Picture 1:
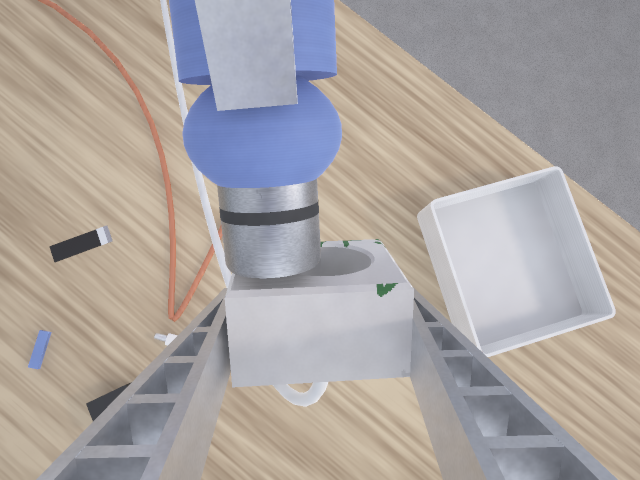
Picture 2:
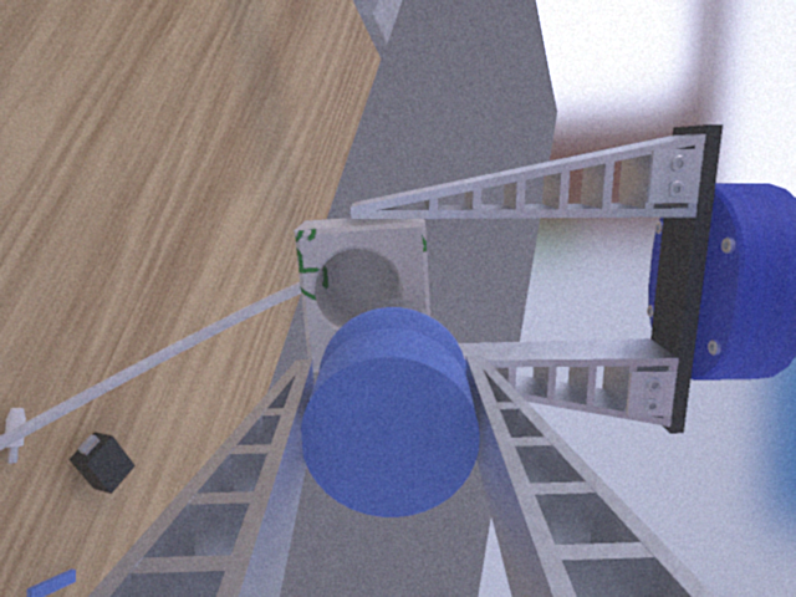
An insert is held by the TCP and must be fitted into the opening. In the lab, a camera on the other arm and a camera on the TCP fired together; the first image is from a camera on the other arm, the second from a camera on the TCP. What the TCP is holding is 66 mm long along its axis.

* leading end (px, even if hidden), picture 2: (395, 336)
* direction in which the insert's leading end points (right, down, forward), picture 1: [0.05, 0.96, 0.26]
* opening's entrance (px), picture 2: (357, 291)
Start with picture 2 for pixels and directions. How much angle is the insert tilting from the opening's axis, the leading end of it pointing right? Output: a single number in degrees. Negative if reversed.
2
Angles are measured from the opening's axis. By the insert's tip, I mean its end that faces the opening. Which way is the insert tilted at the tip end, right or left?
Right
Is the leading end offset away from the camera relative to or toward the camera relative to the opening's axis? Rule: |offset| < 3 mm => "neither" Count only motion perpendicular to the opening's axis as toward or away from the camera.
away
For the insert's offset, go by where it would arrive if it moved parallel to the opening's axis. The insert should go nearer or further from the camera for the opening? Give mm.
Nearer, 13.4 mm.
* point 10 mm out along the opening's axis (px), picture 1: (324, 225)
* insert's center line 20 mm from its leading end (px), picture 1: (268, 190)
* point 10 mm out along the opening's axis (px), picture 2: (356, 299)
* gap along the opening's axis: 3.1 mm
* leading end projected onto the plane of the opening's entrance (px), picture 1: (274, 273)
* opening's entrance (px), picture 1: (325, 258)
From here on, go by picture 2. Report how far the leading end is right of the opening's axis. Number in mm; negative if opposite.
12.9
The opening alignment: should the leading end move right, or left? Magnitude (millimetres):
12.9 mm left
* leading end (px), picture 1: (274, 262)
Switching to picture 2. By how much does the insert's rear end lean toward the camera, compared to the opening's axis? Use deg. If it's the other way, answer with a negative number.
-2
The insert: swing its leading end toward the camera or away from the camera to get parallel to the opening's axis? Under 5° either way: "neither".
neither
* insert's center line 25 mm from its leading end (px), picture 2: (393, 366)
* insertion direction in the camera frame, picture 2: [-0.02, -0.25, 0.97]
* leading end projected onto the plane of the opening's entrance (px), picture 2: (395, 333)
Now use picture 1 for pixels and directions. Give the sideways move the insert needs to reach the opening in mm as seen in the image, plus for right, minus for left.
+14.6 mm
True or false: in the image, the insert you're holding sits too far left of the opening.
True
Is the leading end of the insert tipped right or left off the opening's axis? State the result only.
right
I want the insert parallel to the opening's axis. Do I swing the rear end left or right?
right
